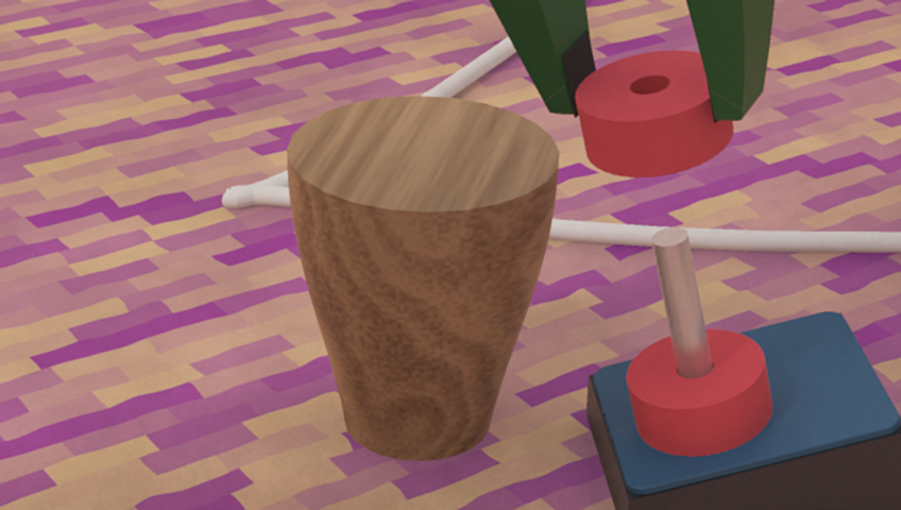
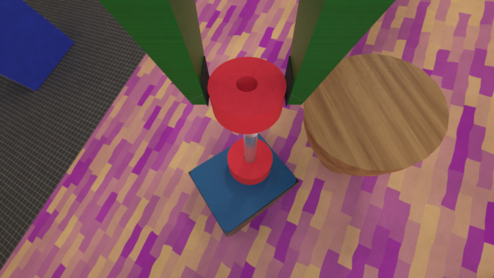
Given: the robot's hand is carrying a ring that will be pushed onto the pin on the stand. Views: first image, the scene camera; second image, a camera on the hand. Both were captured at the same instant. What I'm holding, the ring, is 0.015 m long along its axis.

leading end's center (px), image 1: [659, 140]
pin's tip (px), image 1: [669, 236]
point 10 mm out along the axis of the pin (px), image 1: [662, 200]
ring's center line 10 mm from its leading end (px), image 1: [652, 103]
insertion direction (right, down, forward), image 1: [0.22, 0.85, 0.48]
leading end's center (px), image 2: [247, 104]
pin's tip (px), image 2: [250, 131]
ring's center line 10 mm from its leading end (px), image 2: [247, 91]
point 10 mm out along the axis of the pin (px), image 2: [251, 122]
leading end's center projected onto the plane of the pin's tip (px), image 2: [247, 131]
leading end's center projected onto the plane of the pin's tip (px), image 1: [677, 237]
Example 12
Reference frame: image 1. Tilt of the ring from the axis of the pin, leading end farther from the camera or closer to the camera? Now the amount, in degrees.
1° farther
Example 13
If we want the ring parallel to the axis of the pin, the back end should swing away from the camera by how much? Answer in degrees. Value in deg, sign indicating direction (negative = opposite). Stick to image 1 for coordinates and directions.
+1
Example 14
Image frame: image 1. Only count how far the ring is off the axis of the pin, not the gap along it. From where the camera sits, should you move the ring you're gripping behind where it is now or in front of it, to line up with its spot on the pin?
Behind
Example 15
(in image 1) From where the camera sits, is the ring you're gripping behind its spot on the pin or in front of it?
In front
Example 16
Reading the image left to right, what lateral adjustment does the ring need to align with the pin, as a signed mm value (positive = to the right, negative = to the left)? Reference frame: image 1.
-1.9 mm
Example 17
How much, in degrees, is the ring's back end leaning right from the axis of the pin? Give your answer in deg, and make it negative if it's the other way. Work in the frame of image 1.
+1
